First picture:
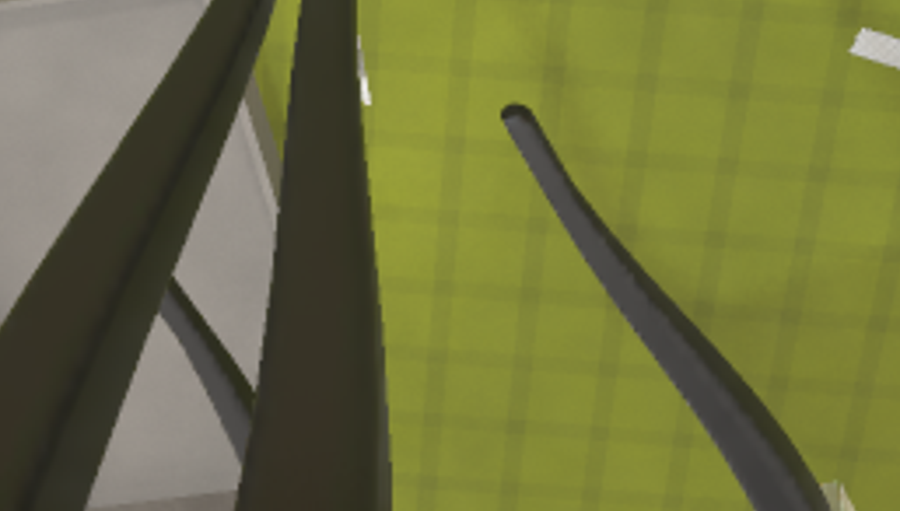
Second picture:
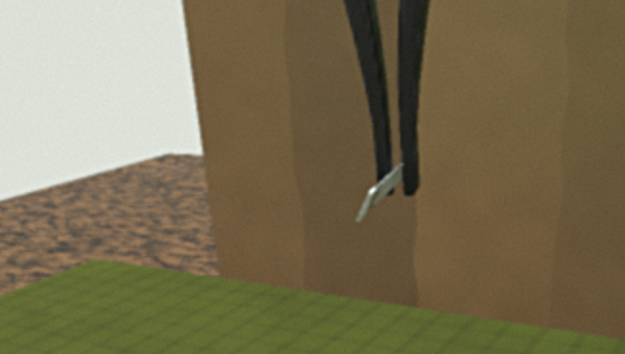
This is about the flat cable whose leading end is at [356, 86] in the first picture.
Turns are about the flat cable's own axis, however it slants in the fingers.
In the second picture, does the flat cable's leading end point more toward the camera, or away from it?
Toward
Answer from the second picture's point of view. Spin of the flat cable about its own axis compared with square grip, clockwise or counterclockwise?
Clockwise
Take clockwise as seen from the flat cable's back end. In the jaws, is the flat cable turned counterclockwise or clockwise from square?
Counterclockwise
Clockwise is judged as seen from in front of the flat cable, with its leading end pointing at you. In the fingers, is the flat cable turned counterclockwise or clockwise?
Clockwise
